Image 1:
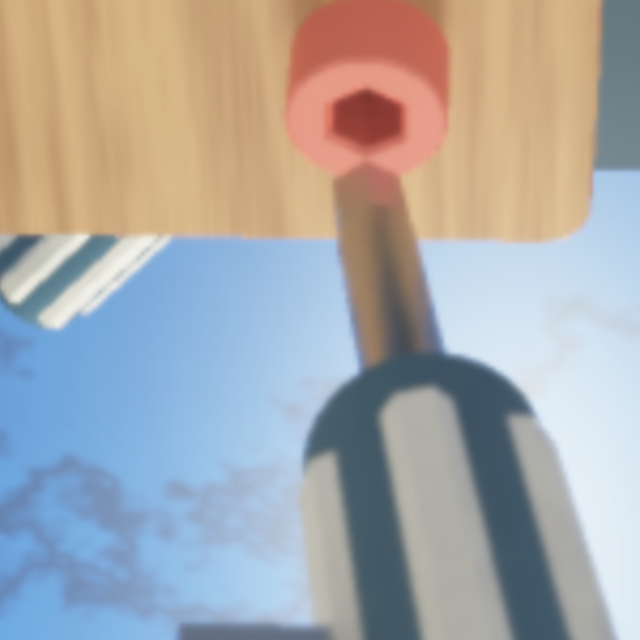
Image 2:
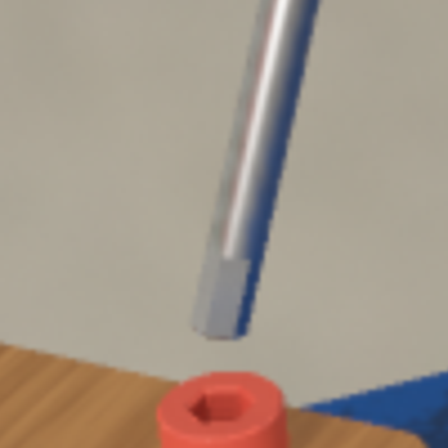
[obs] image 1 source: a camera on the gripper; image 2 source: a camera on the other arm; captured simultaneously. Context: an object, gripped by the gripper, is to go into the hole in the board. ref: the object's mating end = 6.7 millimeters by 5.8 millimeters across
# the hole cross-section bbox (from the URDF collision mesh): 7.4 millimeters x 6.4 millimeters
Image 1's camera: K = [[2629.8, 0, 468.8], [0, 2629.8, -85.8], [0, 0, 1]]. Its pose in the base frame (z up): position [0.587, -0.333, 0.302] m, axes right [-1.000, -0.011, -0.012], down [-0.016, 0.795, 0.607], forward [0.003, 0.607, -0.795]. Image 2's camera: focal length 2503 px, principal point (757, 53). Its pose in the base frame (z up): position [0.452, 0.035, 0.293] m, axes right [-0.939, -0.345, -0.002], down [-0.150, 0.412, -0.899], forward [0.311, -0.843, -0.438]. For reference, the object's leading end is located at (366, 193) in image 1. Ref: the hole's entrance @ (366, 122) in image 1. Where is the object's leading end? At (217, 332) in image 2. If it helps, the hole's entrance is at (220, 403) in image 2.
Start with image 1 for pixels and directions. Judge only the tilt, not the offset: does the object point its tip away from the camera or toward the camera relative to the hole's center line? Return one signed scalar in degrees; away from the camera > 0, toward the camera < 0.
20
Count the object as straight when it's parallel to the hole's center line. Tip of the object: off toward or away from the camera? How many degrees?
Away, 20°
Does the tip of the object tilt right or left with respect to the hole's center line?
left
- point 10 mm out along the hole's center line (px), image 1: (361, 199)
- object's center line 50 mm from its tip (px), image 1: (429, 483)
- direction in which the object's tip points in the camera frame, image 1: [-0.12, -0.30, 0.95]
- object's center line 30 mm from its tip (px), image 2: (271, 85)
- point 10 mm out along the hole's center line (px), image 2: (212, 331)
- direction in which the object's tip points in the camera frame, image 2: [-0.24, 0.96, 0.16]
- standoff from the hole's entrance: 10 mm
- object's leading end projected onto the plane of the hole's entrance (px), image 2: (225, 402)
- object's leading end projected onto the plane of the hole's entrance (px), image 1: (371, 118)
